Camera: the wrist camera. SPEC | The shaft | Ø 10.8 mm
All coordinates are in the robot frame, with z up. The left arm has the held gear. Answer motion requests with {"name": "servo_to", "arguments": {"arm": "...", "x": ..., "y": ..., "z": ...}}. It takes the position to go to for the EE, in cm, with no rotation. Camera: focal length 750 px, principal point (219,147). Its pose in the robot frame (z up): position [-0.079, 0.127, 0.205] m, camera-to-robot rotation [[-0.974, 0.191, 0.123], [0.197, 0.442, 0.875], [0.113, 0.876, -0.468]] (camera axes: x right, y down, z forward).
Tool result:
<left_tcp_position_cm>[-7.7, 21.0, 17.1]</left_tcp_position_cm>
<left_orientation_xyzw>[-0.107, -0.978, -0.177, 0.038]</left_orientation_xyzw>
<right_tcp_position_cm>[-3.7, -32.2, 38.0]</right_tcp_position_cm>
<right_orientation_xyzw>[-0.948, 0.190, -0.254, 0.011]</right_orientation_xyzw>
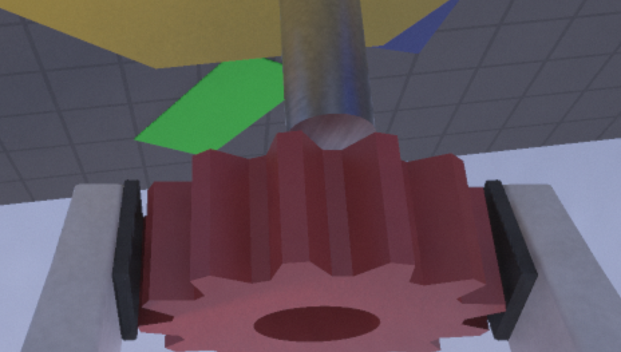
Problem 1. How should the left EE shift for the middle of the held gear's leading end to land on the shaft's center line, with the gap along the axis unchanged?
{"name": "servo_to", "arguments": {"arm": "left", "x": -8.0, "y": 20.8, "z": 17.1}}
